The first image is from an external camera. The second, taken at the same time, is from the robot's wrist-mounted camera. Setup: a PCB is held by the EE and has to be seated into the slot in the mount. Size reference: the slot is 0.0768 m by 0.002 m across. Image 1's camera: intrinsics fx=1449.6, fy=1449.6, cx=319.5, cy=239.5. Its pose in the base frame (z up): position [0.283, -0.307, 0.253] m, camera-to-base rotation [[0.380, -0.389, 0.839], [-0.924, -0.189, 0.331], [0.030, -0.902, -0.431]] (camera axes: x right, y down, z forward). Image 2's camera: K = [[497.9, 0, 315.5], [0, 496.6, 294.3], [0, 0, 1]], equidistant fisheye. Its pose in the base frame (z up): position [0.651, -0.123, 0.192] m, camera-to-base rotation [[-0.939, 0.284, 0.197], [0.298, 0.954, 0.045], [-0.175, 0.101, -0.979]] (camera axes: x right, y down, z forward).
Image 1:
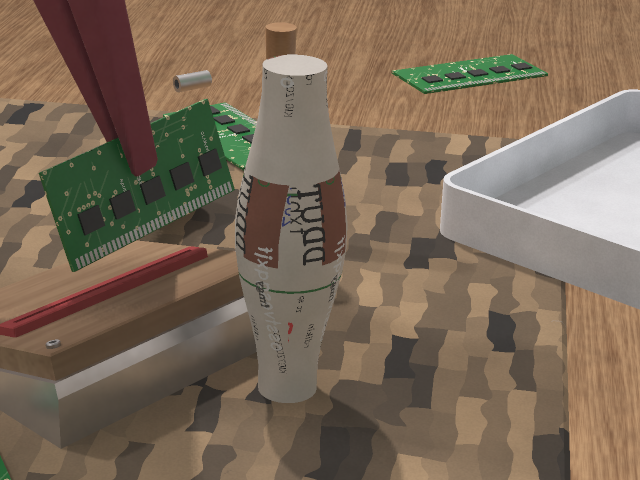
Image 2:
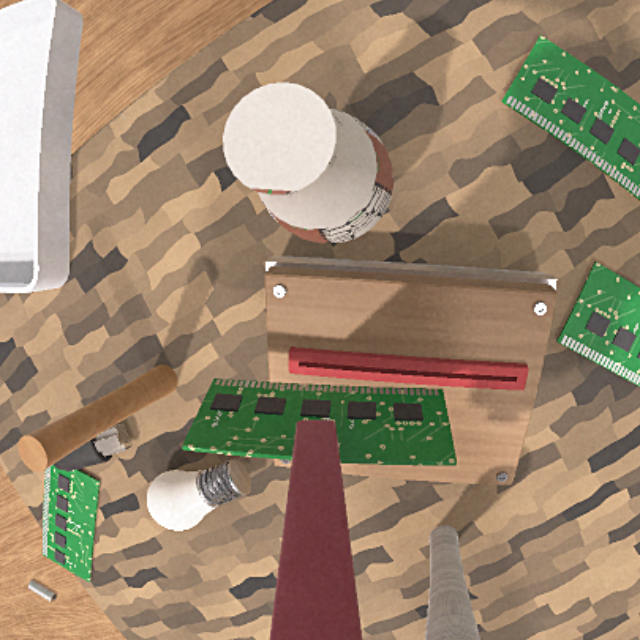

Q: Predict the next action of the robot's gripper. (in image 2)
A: Swing the PCB's rear end 5° left and 3° towards the camera, pivoting on its leading end. Move the PCB 0.0262 m right and 0.0039 m towards the camera. Then guide it straight in.
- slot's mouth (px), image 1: (107, 284)
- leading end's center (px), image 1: (157, 229)
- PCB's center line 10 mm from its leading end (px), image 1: (148, 202)
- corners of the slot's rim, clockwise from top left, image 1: (15, 320), (186, 250), (190, 251), (19, 321)
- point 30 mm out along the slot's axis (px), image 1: (89, 199)
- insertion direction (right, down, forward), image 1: [0.16, 0.95, 0.26]
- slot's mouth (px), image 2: (408, 372)
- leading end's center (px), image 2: (326, 386)
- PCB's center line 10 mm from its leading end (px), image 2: (324, 404)
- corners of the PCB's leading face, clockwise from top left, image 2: (218, 378), (437, 388), (437, 392), (219, 382)
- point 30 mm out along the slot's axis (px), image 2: (406, 423)
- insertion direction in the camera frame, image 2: [0.18, -0.36, 0.92]
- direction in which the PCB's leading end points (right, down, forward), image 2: [0.10, -0.42, 0.90]
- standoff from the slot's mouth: 0.0113 m
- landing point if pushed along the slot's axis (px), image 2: (332, 369)
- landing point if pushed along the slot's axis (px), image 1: (163, 259)
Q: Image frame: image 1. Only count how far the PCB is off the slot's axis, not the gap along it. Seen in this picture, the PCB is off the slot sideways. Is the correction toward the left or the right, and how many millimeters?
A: Toward the left, 20.5 mm
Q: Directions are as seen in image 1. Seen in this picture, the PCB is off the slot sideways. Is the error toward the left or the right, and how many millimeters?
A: Toward the right, 20.5 mm
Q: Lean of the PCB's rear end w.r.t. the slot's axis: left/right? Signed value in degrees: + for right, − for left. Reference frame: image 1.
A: -6
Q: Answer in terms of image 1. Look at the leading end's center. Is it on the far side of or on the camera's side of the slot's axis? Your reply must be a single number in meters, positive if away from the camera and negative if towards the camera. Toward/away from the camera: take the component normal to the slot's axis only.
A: +0.0167
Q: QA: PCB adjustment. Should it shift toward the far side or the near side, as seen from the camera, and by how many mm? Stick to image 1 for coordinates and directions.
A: Near side, 16.7 mm
